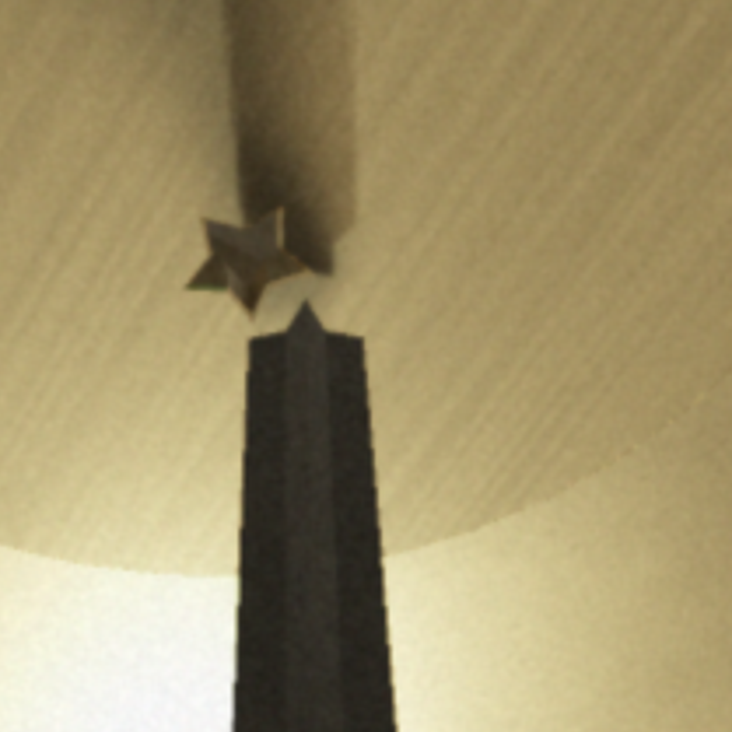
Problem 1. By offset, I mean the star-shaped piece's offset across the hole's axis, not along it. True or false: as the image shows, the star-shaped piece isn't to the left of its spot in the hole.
True
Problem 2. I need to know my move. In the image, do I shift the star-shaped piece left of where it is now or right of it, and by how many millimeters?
Left of it, 4.1 mm
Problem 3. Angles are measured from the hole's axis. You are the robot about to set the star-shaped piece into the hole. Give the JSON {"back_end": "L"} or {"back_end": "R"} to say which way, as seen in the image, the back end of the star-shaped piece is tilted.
{"back_end": "L"}
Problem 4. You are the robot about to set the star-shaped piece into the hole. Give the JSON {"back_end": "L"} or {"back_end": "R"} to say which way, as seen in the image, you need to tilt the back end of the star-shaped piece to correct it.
{"back_end": "R"}
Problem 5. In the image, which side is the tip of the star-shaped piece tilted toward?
Right
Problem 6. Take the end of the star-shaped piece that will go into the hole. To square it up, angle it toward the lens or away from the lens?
Toward the lens
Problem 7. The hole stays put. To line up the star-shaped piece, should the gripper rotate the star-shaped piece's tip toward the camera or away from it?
Rotate the tip 7° toward the camera.
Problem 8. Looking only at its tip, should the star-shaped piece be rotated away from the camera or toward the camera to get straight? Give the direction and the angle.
Toward the camera, 7°
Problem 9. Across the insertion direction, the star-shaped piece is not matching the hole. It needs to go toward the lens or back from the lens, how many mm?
Toward the lens, 7.2 mm.
